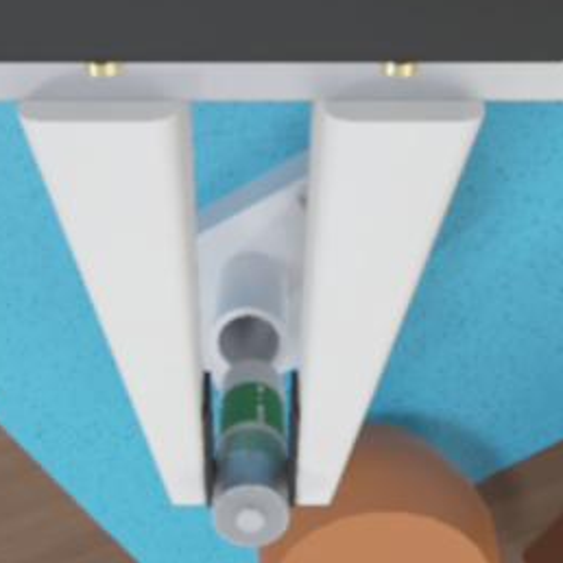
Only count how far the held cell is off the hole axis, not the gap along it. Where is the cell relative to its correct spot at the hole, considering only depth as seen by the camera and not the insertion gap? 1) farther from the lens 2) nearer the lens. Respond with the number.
1
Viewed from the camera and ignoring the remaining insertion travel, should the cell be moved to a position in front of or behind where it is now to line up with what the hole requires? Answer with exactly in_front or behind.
in_front
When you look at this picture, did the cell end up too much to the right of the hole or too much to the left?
right
